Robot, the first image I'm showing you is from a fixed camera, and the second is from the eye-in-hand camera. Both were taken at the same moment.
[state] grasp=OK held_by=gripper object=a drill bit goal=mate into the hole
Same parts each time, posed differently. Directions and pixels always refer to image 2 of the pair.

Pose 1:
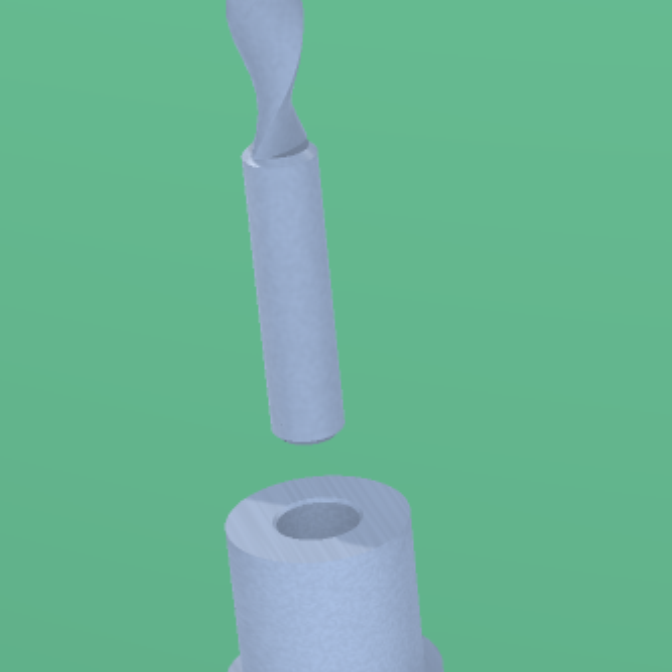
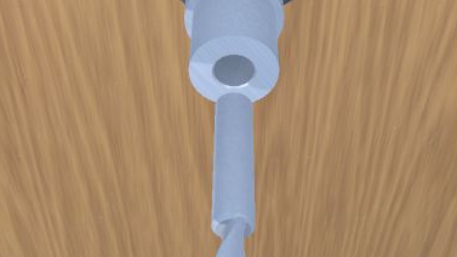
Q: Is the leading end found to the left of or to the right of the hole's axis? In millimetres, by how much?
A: 0.0 mm
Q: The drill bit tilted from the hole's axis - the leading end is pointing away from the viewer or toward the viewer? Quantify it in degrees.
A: 0°
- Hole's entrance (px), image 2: x=233, y=72

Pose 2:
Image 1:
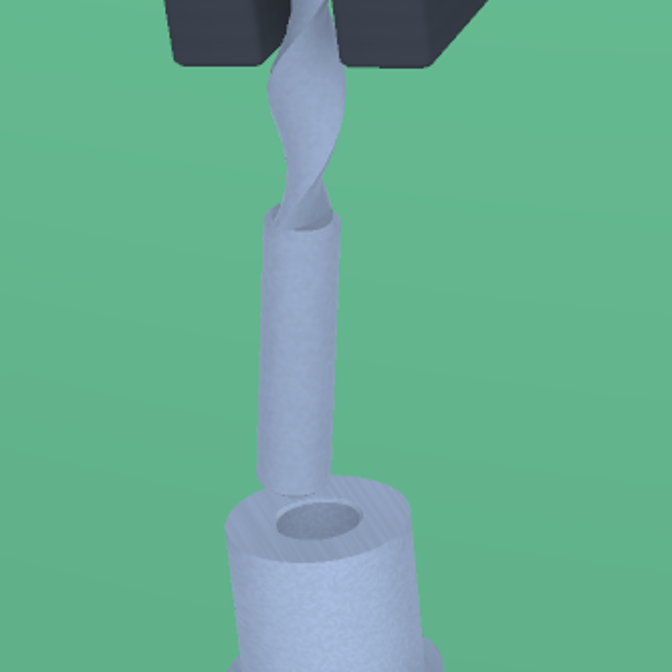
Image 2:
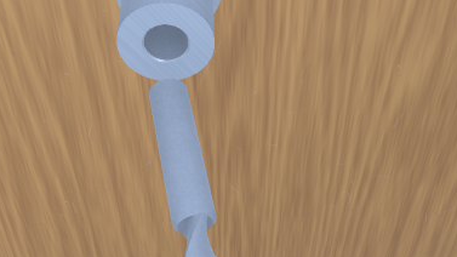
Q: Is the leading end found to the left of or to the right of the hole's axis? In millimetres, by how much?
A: Right, 0.7 mm
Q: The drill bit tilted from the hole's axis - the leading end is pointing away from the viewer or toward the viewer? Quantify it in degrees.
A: Toward, 5°
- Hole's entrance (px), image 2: x=166, y=43

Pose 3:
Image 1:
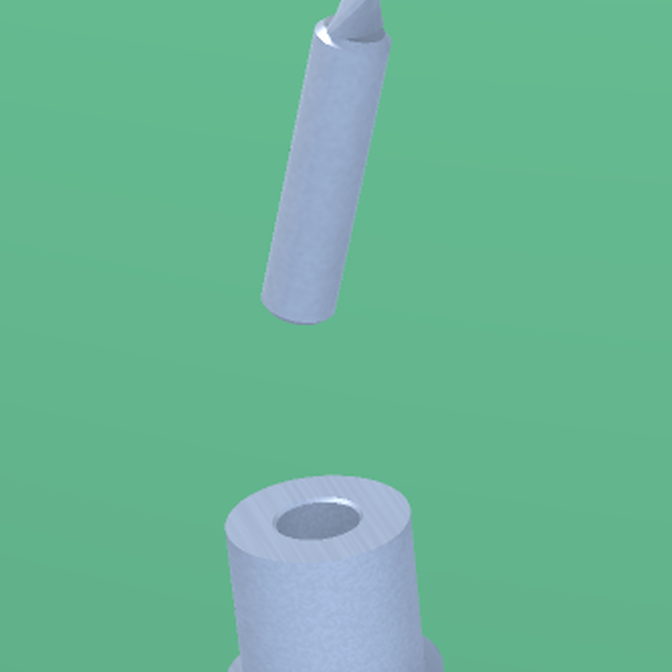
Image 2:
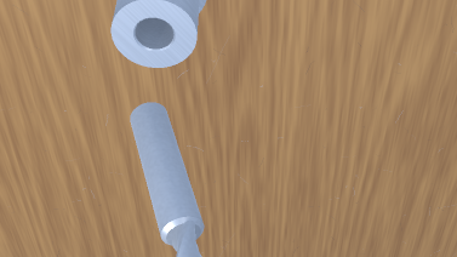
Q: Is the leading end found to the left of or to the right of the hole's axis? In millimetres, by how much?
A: Right, 1.0 mm
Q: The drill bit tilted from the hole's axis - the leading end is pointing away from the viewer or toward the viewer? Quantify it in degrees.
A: Away, 4°
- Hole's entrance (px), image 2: x=154, y=34

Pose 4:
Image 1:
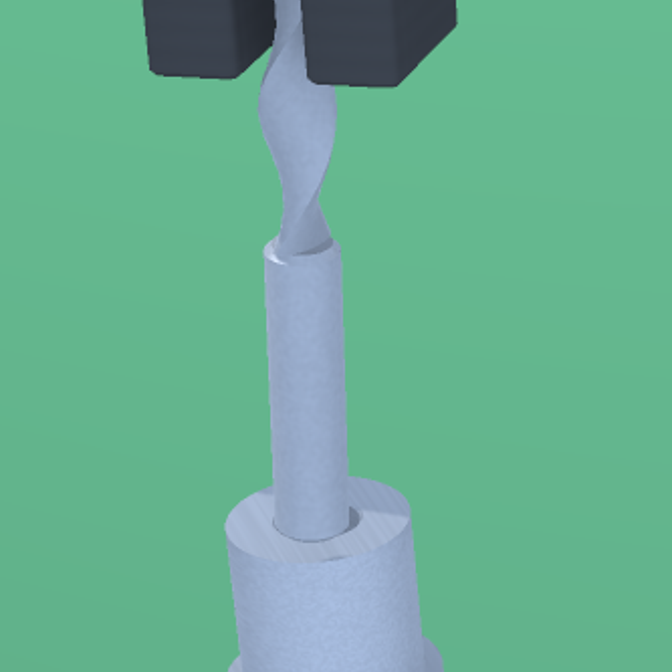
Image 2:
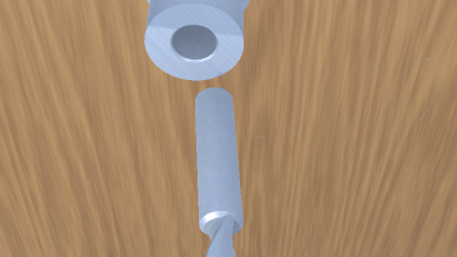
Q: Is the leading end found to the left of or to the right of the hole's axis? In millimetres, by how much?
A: Right, 4.5 mm
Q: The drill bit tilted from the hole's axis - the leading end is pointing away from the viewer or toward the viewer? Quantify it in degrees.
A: Away, 1°
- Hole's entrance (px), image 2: x=194, y=43

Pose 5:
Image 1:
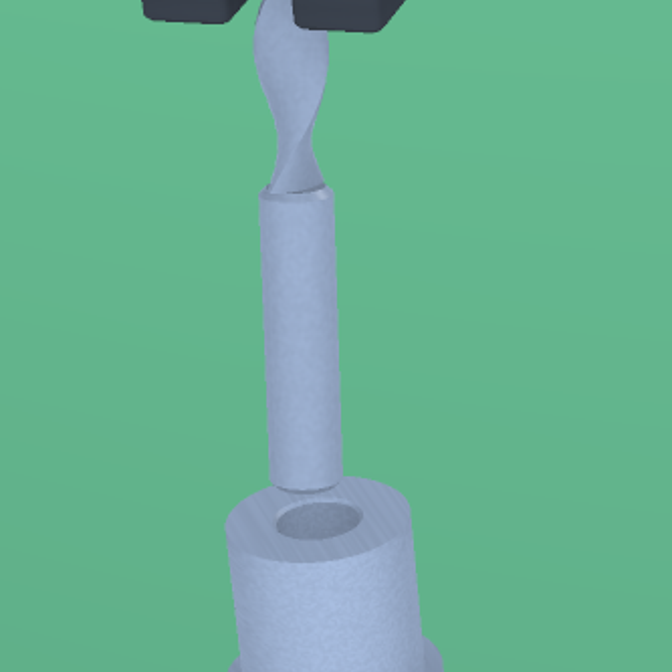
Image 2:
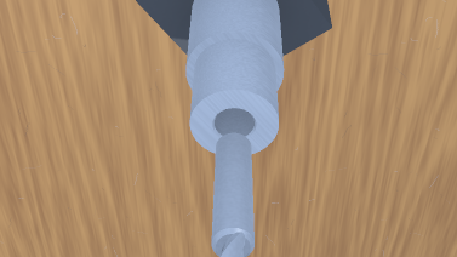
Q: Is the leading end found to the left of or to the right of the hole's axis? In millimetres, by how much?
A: Left, 0.1 mm
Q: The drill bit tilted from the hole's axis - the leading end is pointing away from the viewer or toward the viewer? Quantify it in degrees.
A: Away, 9°
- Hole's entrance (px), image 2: x=234, y=124

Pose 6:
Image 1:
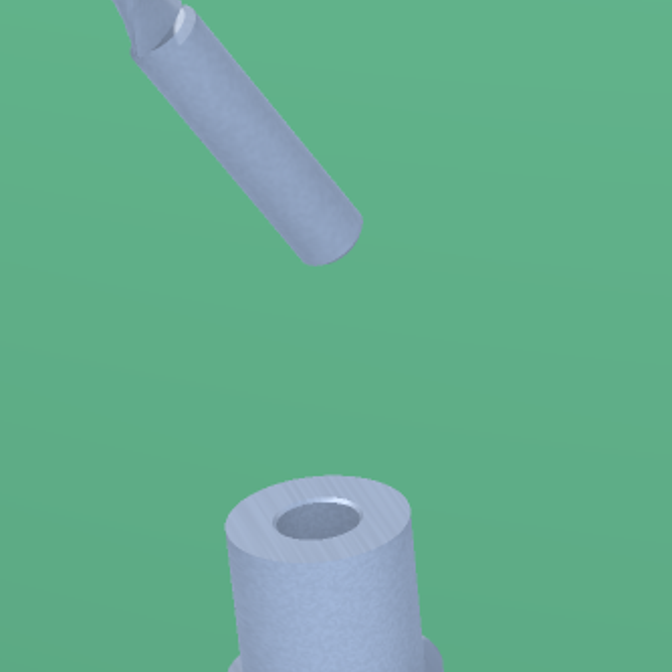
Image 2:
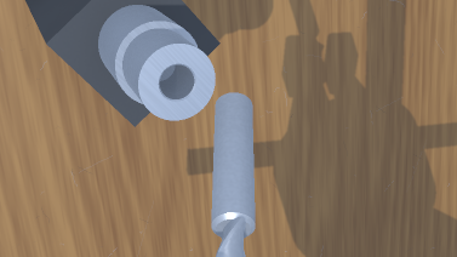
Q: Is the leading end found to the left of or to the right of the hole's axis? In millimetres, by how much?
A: Right, 3.5 mm
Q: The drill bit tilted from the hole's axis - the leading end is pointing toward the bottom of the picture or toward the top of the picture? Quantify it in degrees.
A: Up, 24°
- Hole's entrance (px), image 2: x=177, y=82
